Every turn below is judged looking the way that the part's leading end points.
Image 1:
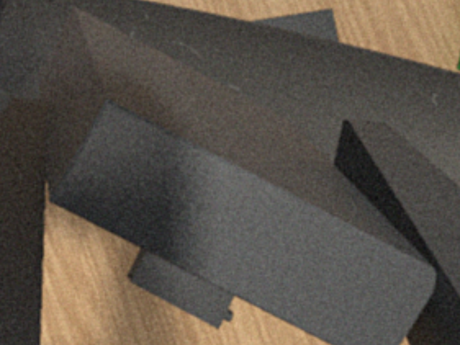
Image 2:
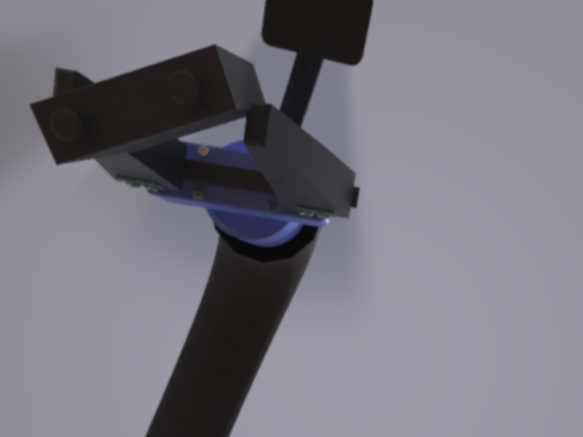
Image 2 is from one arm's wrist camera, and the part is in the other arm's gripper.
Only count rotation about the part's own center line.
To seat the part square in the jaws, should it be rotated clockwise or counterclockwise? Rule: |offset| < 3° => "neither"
counterclockwise

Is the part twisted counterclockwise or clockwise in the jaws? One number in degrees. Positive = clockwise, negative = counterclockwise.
25
